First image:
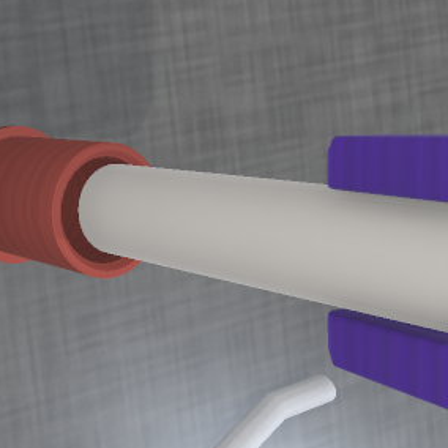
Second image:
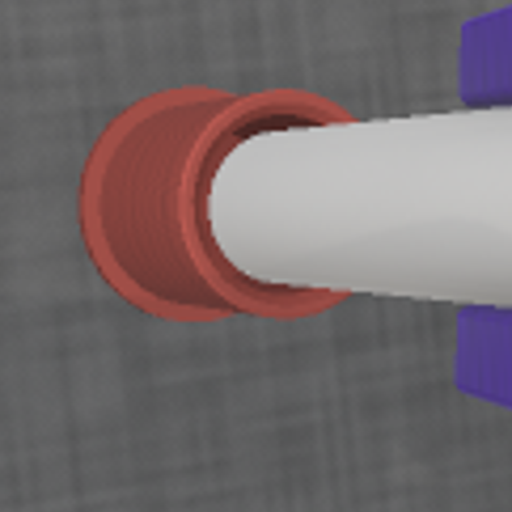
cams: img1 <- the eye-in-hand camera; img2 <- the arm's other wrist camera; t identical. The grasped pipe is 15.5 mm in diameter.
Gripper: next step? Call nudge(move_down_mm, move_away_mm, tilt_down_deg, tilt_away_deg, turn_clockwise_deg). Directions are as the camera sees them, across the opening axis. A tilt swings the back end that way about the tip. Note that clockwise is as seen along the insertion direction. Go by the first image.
nudge(0.5, -0.9, 0, 0, 0)
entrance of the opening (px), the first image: x=109, y=210
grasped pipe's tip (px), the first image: x=115, y=208
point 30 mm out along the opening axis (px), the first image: x=249, y=234
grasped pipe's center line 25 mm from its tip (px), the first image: x=228, y=227
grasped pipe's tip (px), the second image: x=280, y=207
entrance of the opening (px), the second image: x=289, y=204
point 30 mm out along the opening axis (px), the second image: x=422, y=203
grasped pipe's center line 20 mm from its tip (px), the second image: x=363, y=207
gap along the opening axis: 0.1 mm
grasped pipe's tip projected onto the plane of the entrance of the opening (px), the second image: x=279, y=207
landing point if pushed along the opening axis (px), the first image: x=114, y=208
